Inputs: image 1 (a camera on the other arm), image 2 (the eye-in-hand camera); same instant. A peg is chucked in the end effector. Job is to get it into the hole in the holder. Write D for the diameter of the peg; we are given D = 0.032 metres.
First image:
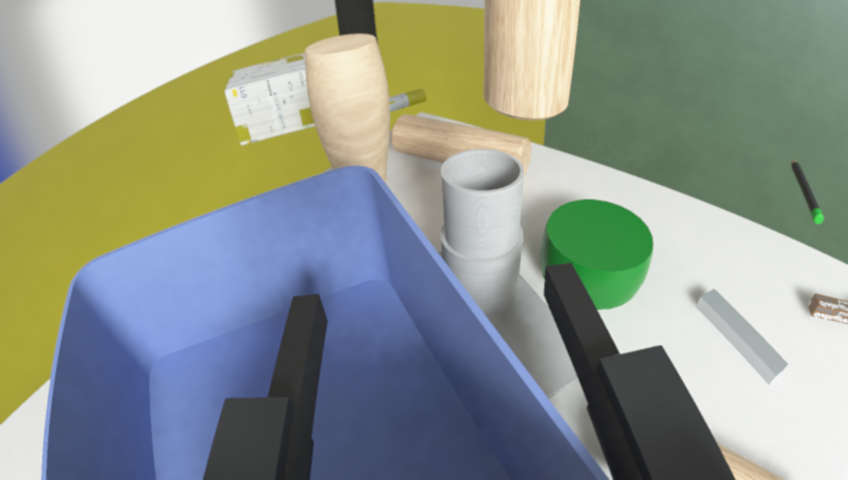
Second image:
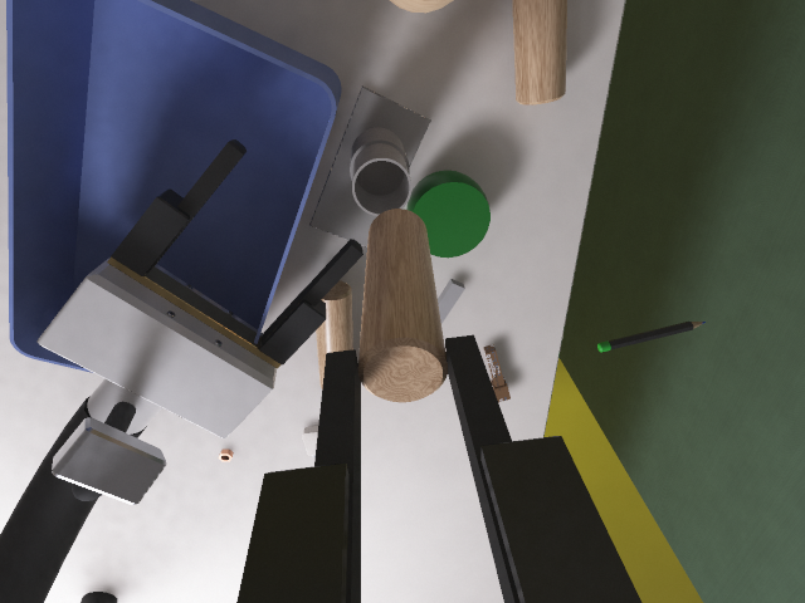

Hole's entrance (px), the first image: (482, 169)
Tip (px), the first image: (525, 101)
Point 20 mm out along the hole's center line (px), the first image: (482, 126)
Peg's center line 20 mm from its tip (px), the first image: (528, 53)
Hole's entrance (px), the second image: (382, 188)
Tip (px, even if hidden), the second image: (397, 234)
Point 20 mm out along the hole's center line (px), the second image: (383, 200)
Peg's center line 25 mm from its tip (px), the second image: (398, 257)
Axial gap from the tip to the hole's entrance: 32 mm
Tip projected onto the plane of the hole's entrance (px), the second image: (394, 212)
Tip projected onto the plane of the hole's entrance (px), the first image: (521, 173)
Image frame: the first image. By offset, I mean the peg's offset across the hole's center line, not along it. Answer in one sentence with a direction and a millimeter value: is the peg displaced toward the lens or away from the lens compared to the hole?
It is displaced 2 mm toward the lens.
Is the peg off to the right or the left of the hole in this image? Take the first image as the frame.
The right
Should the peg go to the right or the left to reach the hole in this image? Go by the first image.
The left
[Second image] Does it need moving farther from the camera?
No.
